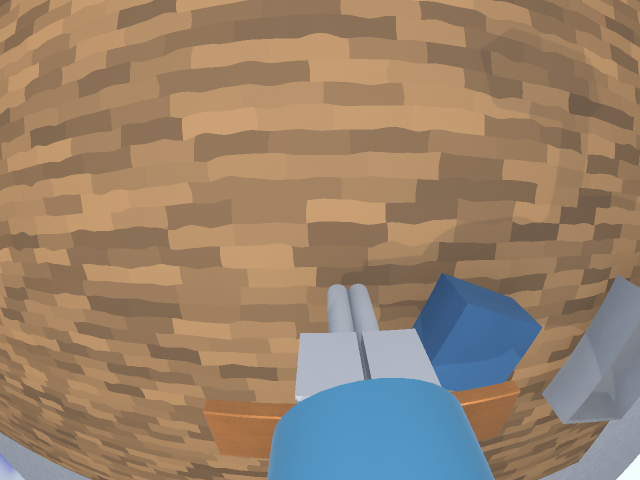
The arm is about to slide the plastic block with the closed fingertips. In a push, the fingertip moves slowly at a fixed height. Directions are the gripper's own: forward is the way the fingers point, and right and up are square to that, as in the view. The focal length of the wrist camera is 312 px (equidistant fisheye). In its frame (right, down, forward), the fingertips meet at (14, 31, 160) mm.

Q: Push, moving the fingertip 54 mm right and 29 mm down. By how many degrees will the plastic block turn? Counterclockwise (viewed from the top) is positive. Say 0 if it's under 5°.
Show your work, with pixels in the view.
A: The push goes from (347, 298) to (436, 337).
In the view, it goes mostly right.
The center of mass is at (471, 338). Projected to the push's height, it's at (467, 332).
The push's line passes below the center of mass.
Pushing right, below the center of mass, turns it counterclockwise.
Answer: 16

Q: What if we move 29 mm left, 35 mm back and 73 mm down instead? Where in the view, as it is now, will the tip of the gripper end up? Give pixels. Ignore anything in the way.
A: (295, 438)
